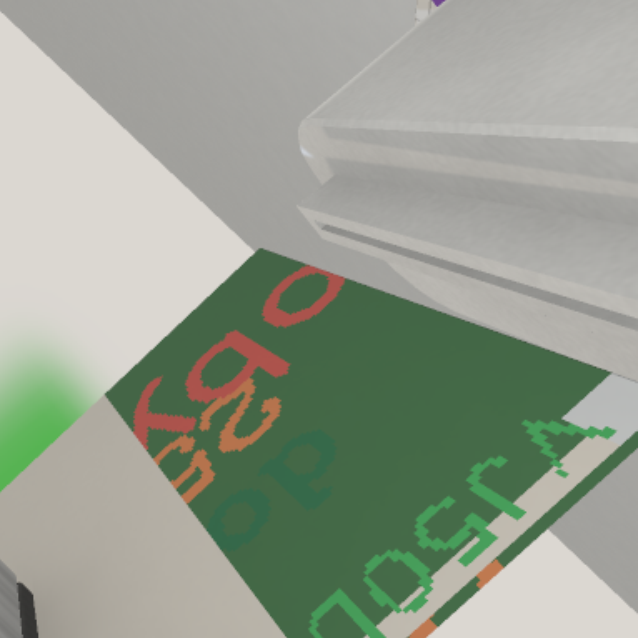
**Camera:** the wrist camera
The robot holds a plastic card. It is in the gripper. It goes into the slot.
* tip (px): (396, 297)
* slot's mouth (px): (453, 267)
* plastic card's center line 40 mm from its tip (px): (78, 591)
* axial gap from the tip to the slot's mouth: 0.6 cm
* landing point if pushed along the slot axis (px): (450, 253)
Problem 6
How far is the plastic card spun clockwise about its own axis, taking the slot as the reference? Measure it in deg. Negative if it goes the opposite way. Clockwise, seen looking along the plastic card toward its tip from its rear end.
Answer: 1
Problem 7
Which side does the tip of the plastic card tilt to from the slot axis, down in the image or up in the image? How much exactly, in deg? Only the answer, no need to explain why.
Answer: up, 4°
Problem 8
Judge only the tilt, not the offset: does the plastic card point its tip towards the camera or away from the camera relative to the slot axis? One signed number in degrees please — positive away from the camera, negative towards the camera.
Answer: 1
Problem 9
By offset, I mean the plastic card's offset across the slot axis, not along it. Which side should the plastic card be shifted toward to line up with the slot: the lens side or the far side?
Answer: the far side
